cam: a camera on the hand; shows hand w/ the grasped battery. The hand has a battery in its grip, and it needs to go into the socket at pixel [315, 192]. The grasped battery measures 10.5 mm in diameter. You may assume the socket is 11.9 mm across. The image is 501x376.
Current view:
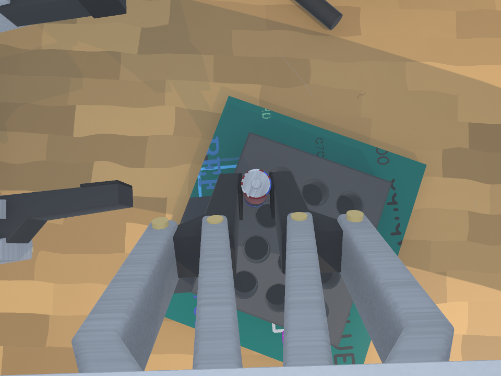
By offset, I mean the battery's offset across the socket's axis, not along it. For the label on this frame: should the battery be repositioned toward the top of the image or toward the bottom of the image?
Top

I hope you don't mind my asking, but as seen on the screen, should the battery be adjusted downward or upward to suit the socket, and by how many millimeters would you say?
Upward, 2.3 mm
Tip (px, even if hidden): (255, 196)
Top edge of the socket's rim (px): (315, 180)
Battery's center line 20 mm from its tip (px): (255, 191)
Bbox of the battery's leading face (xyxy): [244, 185, 266, 207]
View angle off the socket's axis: 11°
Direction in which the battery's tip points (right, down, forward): [0.00, 0.12, 0.99]
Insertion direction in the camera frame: [0.01, 0.12, 0.99]
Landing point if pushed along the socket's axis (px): (255, 197)
